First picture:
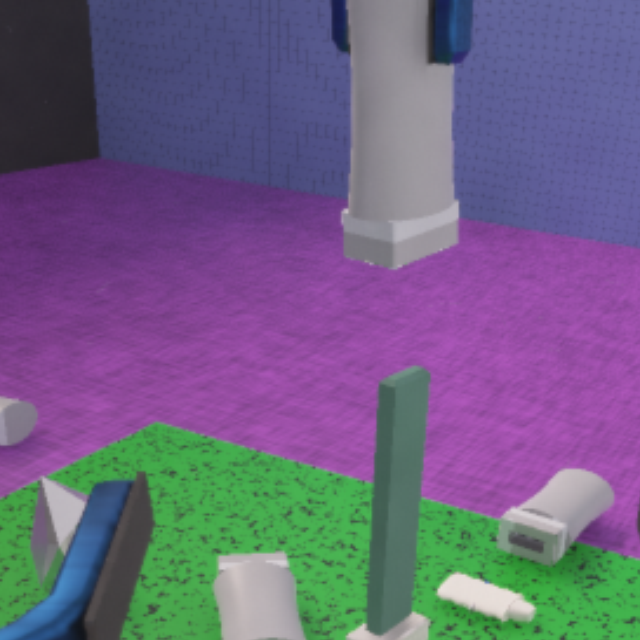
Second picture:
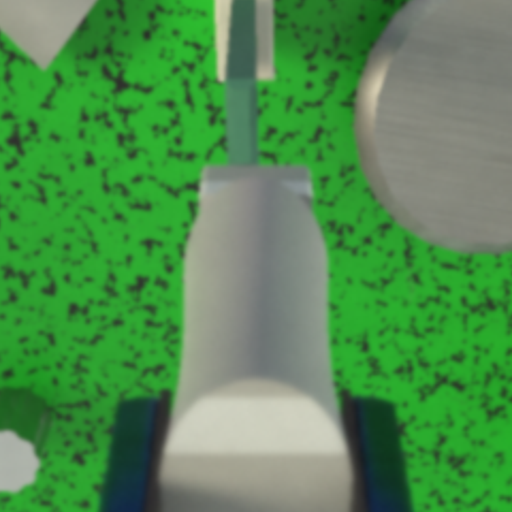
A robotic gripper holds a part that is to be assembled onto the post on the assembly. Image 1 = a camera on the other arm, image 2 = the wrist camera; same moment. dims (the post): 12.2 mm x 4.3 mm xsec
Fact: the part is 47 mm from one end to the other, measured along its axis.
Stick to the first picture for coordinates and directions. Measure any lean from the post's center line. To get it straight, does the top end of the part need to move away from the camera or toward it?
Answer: Away

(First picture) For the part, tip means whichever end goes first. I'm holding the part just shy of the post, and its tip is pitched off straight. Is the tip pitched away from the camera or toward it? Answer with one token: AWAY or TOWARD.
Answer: AWAY

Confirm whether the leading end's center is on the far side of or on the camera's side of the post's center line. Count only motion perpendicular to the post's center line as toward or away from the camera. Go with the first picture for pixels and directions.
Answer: camera's side

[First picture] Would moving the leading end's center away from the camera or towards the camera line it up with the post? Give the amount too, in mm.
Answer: 6.2 mm away

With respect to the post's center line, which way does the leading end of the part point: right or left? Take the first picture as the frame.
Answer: right

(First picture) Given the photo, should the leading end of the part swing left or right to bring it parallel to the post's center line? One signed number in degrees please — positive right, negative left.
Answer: -3

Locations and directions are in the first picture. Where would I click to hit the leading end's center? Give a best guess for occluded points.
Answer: [401, 250]

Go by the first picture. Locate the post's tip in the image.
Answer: [405, 372]

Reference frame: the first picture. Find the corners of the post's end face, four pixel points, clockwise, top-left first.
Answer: [386, 377], [415, 365], [423, 367], [395, 380]

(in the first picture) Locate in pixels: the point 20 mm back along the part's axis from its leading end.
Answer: [402, 137]

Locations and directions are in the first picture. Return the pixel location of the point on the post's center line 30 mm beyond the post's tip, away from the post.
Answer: [415, 222]

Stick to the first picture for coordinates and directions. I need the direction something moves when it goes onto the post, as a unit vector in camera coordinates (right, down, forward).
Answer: [-0.06, 0.88, 0.48]

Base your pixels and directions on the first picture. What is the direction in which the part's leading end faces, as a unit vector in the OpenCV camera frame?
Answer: [-0.01, 0.85, 0.53]

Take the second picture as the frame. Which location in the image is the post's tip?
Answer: [242, 127]

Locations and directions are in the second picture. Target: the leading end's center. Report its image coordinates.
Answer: [256, 245]

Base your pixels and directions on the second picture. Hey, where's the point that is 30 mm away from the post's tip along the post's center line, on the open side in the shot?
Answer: [239, 204]

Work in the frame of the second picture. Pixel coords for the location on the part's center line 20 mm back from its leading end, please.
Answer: [256, 332]

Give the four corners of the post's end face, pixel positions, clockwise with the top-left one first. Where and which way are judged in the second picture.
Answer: [232, 89], [249, 89], [251, 163], [235, 163]

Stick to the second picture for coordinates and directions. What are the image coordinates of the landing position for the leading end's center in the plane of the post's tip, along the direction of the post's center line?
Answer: [255, 173]

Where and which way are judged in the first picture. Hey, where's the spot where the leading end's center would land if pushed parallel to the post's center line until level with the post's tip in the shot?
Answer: [393, 382]
